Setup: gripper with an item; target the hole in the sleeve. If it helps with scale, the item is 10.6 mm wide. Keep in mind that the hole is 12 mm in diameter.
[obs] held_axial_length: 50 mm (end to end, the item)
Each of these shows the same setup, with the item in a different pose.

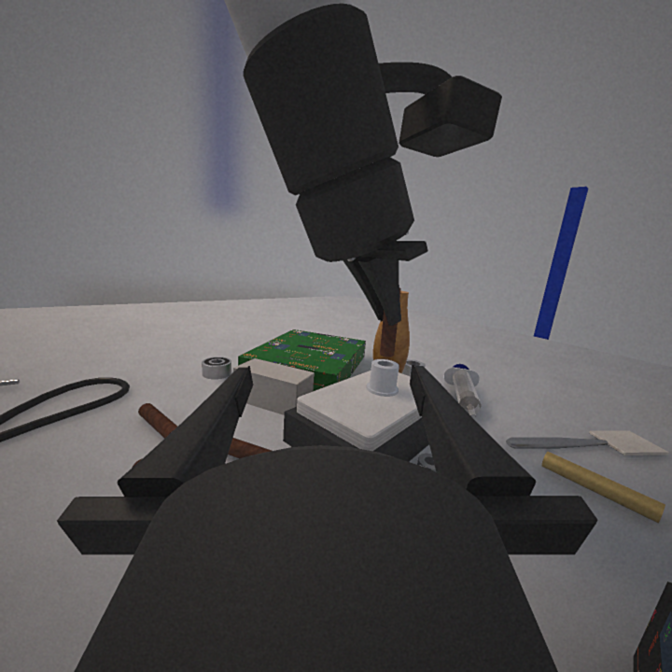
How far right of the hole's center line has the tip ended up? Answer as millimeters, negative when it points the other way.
0.1
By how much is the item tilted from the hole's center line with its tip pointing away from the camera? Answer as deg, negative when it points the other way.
-3
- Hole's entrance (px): (385, 363)
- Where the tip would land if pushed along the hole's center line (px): (385, 363)

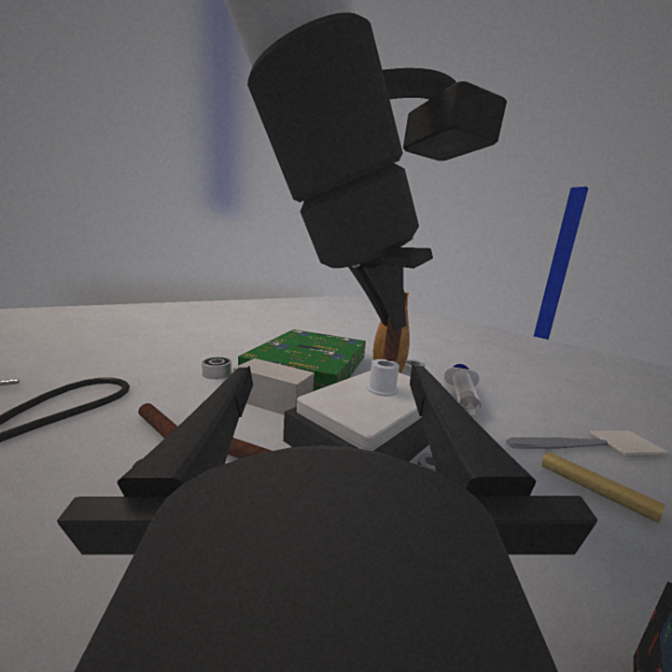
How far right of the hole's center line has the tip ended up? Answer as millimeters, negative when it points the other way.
2.8
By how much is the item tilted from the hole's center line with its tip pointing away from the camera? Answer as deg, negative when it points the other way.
1
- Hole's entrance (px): (385, 363)
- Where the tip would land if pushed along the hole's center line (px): (389, 363)

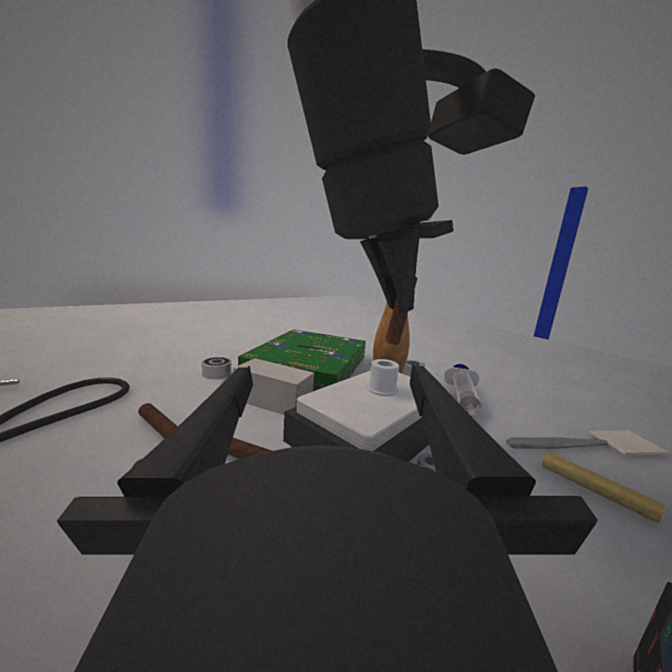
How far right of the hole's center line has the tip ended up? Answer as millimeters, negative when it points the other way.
2.7
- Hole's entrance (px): (385, 363)
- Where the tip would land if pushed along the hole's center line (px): (389, 362)

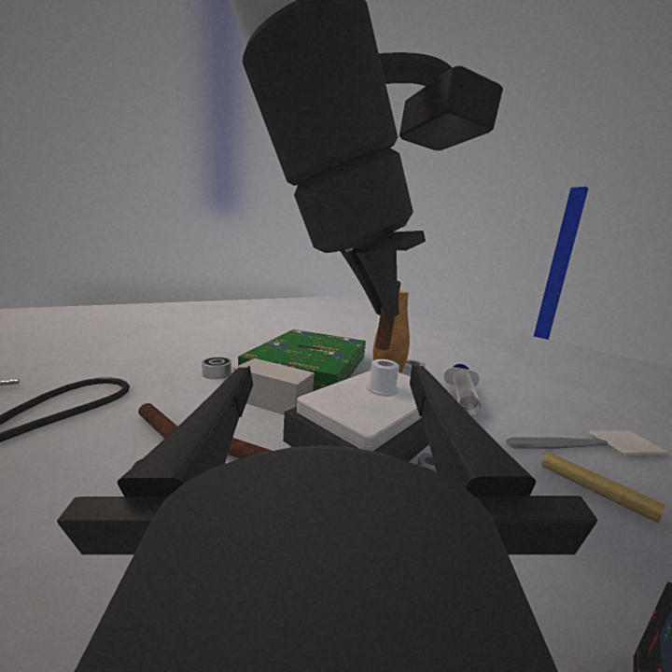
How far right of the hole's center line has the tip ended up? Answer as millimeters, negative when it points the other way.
-4.0
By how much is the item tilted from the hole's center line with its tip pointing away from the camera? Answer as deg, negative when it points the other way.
0
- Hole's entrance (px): (385, 363)
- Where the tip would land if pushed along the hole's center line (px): (380, 362)

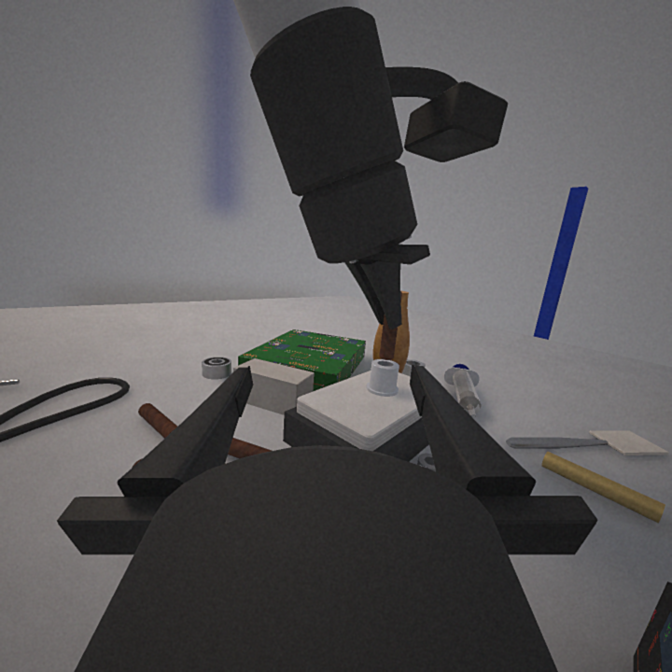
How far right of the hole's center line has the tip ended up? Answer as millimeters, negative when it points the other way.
0.0
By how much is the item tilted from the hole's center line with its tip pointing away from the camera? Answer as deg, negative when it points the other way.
0
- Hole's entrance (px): (385, 363)
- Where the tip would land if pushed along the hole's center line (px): (385, 363)

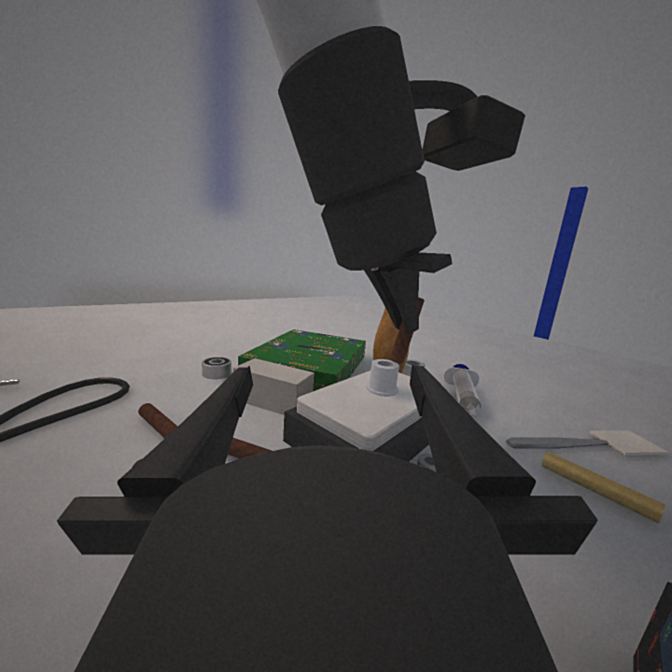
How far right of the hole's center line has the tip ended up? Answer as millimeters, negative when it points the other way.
7.6
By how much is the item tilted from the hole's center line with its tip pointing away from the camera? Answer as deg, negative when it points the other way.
-4
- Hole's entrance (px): (385, 363)
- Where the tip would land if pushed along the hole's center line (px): (396, 362)

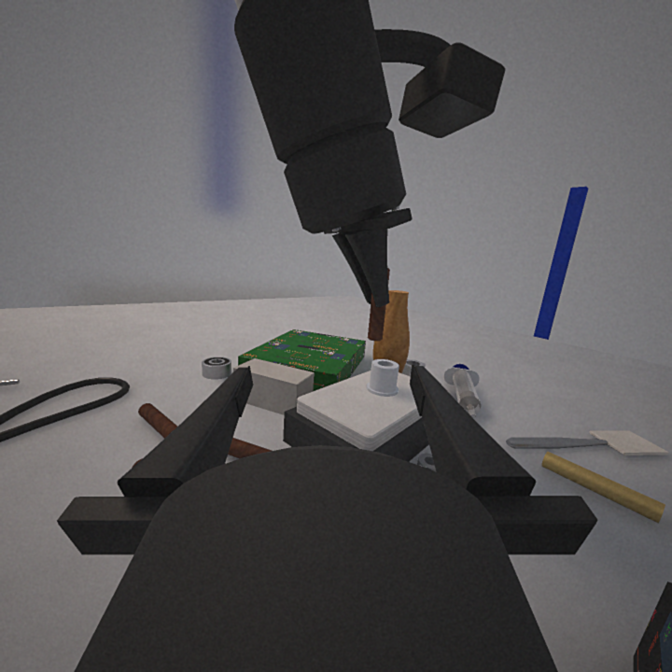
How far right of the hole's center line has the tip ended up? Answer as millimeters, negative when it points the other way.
-9.7
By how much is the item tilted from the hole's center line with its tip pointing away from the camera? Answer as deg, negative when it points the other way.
-2
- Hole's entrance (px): (385, 363)
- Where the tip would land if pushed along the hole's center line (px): (371, 365)

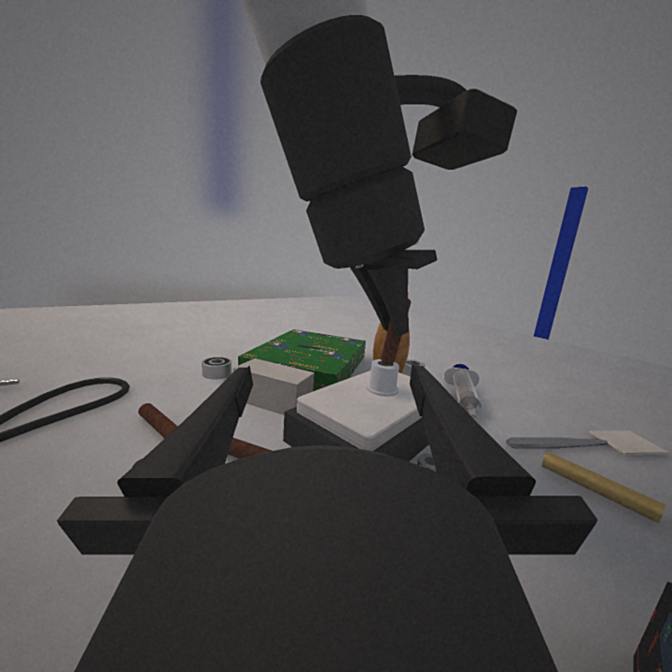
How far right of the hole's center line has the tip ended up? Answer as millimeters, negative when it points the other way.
1.0
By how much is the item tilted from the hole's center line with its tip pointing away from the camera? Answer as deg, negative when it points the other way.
11
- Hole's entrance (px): (385, 363)
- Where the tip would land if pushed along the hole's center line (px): (386, 362)
